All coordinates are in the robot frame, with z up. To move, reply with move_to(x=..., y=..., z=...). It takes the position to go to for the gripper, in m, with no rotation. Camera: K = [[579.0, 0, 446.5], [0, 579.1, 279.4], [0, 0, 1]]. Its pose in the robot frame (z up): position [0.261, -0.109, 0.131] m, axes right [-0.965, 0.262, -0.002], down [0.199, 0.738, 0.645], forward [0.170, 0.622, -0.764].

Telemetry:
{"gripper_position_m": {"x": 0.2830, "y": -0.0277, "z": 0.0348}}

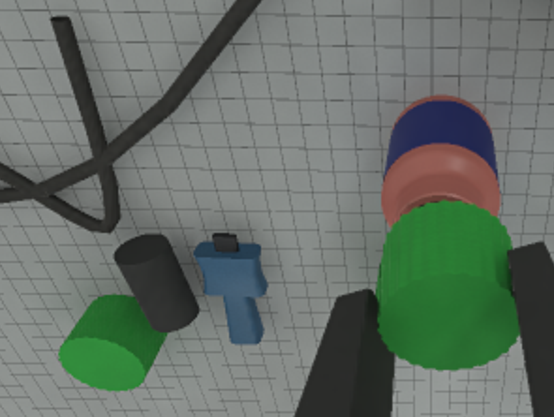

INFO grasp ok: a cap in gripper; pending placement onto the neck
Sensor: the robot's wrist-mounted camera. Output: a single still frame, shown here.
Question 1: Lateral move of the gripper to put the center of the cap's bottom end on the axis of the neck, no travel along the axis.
move_to(x=0.2853, y=-0.0265, z=0.0348)
